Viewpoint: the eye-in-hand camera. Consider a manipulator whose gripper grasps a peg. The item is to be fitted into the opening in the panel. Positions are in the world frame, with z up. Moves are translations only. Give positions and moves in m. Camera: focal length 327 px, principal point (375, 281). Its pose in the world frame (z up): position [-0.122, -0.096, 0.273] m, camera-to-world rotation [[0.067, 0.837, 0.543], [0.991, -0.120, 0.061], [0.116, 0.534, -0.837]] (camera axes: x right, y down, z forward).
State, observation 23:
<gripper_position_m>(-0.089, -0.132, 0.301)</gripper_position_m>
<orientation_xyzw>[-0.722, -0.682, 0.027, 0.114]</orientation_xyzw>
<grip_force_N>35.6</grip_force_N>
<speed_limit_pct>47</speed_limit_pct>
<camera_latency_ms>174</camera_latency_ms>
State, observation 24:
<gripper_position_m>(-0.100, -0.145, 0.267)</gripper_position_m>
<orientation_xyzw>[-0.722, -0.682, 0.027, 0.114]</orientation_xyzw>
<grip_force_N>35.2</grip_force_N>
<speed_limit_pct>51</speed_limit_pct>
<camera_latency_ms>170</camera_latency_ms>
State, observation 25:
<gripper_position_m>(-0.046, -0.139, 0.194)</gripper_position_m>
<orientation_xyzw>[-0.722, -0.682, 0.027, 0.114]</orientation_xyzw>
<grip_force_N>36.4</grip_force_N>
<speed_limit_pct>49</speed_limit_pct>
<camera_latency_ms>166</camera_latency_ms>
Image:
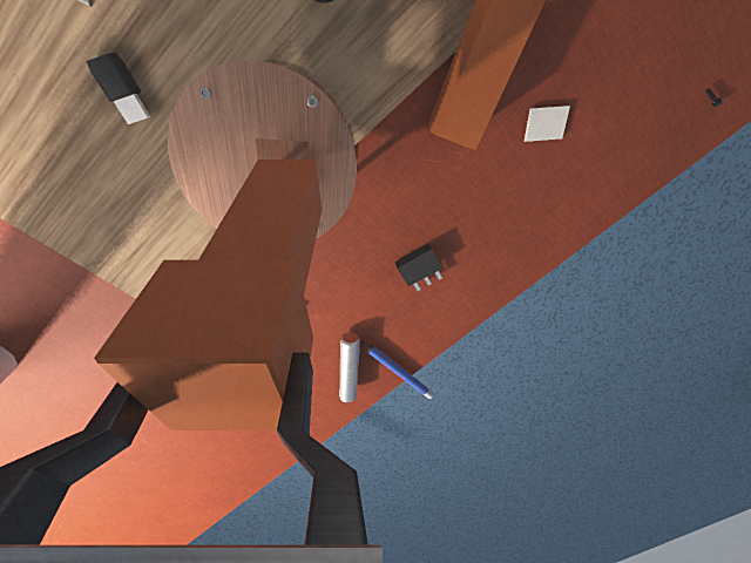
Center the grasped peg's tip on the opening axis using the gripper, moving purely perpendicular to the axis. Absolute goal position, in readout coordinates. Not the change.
(-0.051, -0.145, 0.194)
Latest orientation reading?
[-0.722, -0.682, 0.027, 0.114]
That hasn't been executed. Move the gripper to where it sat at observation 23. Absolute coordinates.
(-0.089, -0.132, 0.301)
